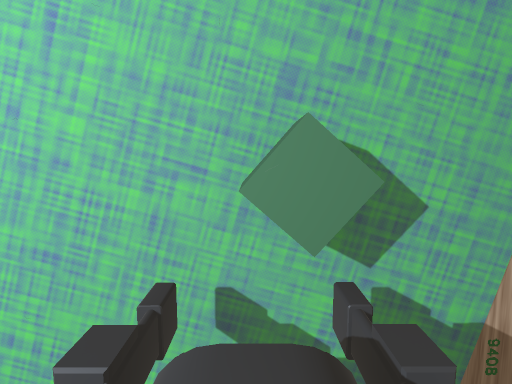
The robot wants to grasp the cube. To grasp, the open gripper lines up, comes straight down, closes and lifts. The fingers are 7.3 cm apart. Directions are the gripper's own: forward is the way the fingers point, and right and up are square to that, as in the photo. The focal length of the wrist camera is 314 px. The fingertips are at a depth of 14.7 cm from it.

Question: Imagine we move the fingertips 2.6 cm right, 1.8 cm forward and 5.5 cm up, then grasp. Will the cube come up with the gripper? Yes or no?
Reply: Yes

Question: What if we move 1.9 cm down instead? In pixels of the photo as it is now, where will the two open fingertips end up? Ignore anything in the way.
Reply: (178, 344) and (331, 343)

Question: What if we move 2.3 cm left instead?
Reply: (128, 306) and (284, 305)

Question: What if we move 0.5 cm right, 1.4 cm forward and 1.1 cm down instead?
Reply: (194, 313) and (335, 313)

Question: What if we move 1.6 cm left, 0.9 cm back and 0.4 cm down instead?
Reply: (136, 324) and (301, 324)

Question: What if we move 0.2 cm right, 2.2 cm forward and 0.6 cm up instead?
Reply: (190, 274) and (326, 274)
